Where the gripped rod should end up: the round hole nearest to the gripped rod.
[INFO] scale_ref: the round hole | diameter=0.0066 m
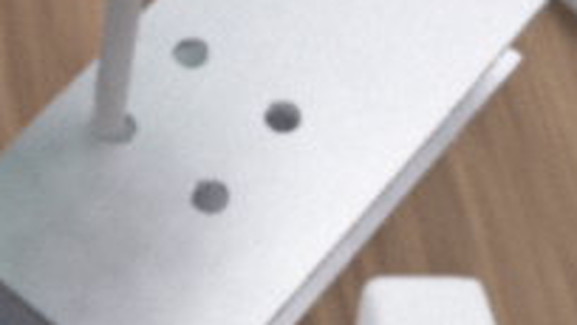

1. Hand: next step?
Tilt the gripped rod's upper end 4° left and 9° closer to the camera, pivoting on its bottom. Move the gripped rod 0.0019 m right and 0.0006 m closer to the camera. Then slide it straight in.
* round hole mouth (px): (117, 127)
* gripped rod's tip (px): (107, 122)
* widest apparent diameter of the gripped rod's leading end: 33 px
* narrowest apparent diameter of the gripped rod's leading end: 26 px
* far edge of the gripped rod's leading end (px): (107, 109)
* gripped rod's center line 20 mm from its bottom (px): (117, 51)
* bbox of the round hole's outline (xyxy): [99, 112, 135, 143]
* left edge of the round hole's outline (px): (99, 127)
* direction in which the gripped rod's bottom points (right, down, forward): [-0.05, 0.62, 0.78]
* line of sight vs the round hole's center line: 30°
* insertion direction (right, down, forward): [0.03, 0.49, 0.87]
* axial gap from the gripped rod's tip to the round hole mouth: 0.0007 m
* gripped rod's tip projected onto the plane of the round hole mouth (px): (106, 124)
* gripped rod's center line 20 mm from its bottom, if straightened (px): (108, 65)
